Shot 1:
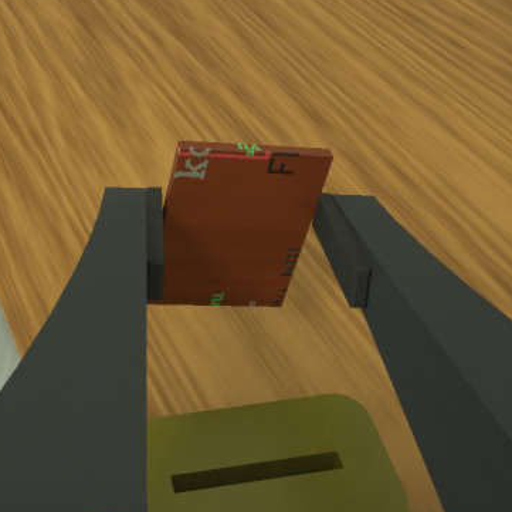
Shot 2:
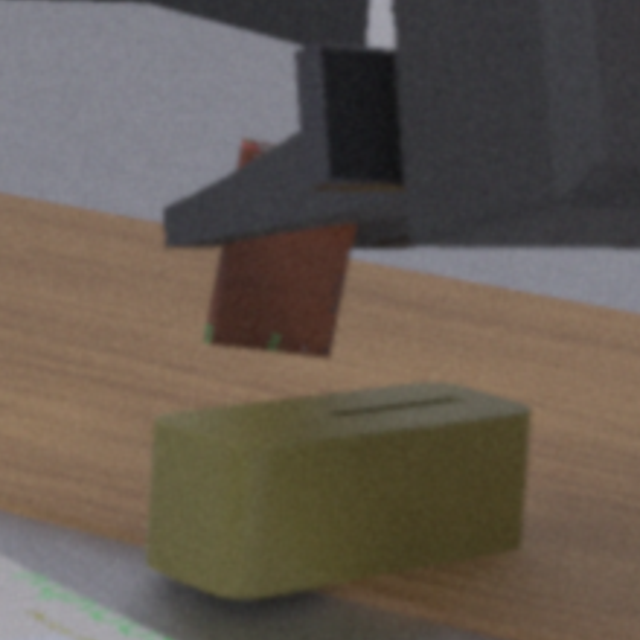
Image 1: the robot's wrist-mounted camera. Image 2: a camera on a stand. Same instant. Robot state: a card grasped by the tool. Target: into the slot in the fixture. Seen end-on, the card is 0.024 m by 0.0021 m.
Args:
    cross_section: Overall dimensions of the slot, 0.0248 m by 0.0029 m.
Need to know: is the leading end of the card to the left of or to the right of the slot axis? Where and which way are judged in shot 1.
Left

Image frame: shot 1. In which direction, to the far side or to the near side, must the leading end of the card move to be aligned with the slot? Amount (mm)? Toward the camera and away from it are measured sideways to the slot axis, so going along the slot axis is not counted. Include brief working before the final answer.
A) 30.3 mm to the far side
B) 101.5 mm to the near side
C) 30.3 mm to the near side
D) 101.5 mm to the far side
Shot 1: bottom at (212, 302), slot at (257, 471)
Shot 2: bottom at (267, 351), slot at (397, 406)
Let g be the gap along the axis, d the offset away from shot 1's camera, and s the offset to the right in shot 1
s ≈ -9.1 mm
In shot 1 it looks 25.7 mm out along the axis: 0.57 g + 0.82 d + 0.05 s = 25.7
In shot 2 it looks 7.2 mm out along the axis: 0.98 g + 0.19 d + 0.09 s = 7.2
Solving: g = 2.3 mm, d = 30.3 mm
Answer: C

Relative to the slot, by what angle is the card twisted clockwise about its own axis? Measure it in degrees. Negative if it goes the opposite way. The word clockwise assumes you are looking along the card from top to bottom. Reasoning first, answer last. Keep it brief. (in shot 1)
Across its bottom, its midline runs from (144, 300) to (279, 303)
Matched to the slot, that would run from (144, 302) to (278, 302)
So it's rolled about 2° clockwise
Answer: +2

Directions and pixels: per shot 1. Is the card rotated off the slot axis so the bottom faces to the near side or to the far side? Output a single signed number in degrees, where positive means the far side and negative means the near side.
-3

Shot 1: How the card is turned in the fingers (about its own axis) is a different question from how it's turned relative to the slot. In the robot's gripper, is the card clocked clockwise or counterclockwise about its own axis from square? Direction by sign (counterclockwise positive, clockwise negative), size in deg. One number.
+9

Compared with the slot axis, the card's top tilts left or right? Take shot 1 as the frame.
Right
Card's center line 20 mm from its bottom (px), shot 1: (239, 210)
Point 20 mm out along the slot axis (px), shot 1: (268, 380)
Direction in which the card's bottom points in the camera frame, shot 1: [-0.15, 0.81, 0.57]
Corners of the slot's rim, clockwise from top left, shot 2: (327, 412), (452, 396), (465, 400), (340, 416)
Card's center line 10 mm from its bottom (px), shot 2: (279, 288)
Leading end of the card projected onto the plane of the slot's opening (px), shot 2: (266, 364)
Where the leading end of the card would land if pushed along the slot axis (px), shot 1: (212, 311)

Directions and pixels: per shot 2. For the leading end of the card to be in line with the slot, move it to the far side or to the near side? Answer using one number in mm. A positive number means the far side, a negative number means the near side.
-24.4

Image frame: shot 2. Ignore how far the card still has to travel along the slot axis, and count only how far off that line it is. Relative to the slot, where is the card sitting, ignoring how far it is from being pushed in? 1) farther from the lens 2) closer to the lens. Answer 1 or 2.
1

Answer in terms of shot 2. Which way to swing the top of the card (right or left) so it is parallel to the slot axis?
Left
